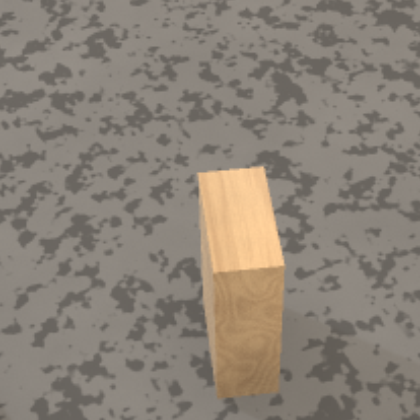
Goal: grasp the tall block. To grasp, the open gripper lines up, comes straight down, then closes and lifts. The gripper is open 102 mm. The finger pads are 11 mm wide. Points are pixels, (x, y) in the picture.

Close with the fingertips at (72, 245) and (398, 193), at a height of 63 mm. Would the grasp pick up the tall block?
Yes
